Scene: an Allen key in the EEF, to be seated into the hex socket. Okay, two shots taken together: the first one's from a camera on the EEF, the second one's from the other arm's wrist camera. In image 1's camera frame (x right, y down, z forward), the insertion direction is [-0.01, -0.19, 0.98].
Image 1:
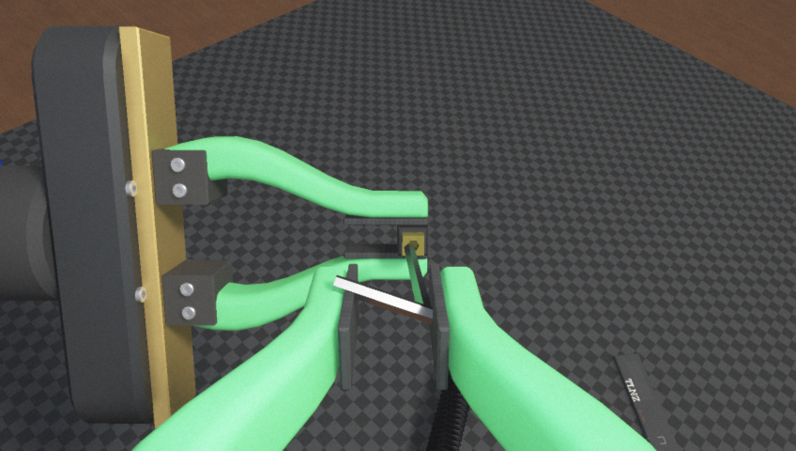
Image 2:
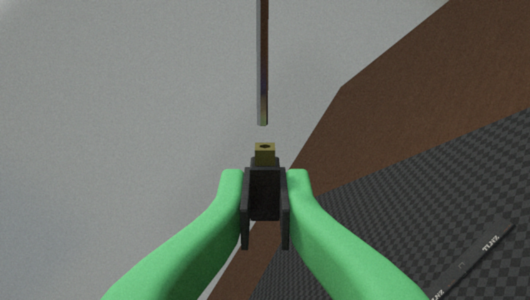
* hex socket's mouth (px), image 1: (413, 245)
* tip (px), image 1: (409, 248)
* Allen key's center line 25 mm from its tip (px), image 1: (415, 272)
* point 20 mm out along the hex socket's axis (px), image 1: (415, 262)
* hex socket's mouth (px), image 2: (265, 146)
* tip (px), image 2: (262, 125)
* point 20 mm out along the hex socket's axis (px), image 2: (265, 81)
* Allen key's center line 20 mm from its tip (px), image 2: (262, 56)
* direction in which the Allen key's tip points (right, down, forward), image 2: [0.00, 0.95, 0.32]
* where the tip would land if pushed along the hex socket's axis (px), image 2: (262, 147)
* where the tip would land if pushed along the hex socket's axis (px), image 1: (408, 243)
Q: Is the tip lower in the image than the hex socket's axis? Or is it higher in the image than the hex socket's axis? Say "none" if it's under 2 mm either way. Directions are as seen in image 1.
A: none
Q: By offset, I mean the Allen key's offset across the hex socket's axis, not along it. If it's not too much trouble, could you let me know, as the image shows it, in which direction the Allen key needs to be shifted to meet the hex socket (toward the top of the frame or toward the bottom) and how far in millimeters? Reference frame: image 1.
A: Toward the bottom of the frame, 1 mm
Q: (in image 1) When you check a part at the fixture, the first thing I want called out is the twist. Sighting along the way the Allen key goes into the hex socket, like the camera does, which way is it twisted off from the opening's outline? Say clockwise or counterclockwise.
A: clockwise
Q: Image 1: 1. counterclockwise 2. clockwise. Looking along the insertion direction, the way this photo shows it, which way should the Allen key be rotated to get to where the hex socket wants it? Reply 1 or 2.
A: 1
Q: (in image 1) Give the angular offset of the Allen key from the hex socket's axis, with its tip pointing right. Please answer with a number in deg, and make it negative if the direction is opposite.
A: -2
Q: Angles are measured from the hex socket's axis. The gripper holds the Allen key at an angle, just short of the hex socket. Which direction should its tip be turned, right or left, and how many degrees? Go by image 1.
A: Right, 2 degrees
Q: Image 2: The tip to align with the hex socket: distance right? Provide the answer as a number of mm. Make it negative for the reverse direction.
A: +1
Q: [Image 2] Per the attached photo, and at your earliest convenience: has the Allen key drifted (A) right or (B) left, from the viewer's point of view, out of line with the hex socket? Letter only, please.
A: B
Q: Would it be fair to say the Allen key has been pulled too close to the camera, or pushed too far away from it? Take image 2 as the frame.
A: pulled
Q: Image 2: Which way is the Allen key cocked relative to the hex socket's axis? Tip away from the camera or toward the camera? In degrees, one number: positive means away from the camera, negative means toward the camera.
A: -2
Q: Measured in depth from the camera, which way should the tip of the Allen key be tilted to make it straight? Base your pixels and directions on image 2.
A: Away from the camera
